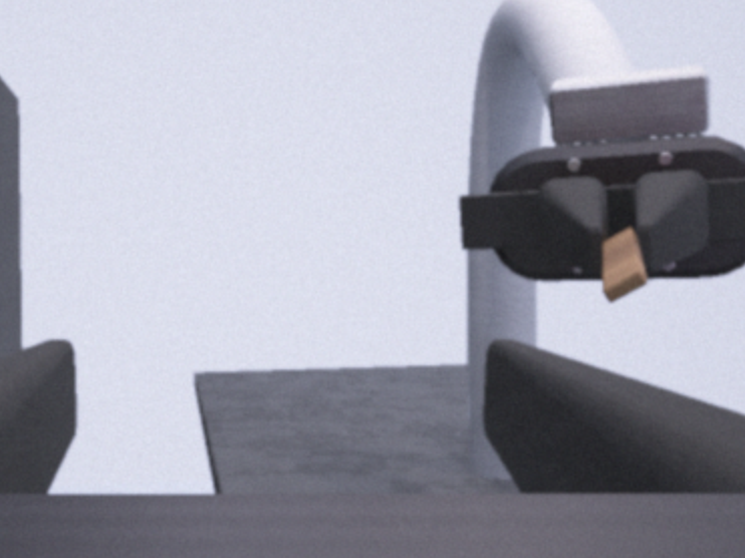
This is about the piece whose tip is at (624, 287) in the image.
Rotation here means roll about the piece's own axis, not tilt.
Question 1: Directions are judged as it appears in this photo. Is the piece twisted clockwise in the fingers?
no
